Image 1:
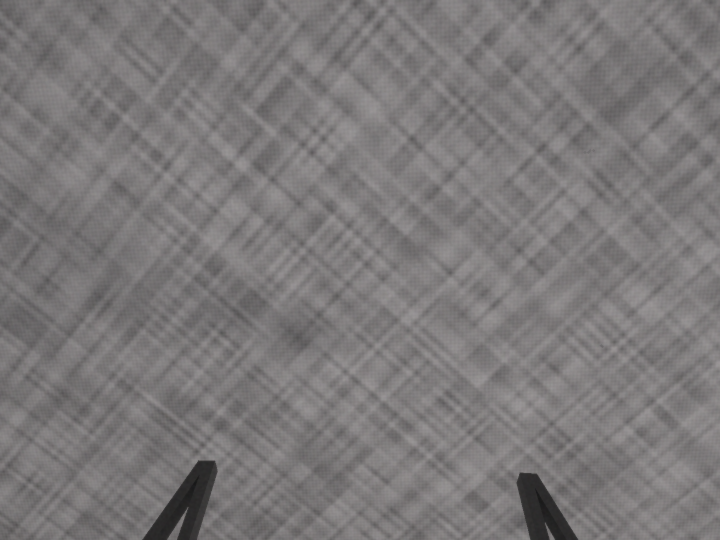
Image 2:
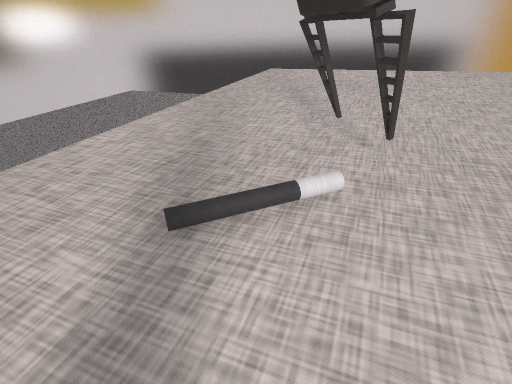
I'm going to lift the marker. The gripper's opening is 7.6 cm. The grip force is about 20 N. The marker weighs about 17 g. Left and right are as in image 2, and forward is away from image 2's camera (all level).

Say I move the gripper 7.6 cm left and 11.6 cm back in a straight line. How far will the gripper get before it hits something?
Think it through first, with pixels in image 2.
Path of the gripper's tip: (361, 126) to (302, 181)
Height above the table: 3.0 cm to 3.0 cm
Nothing is in the way.
Answer: All the way
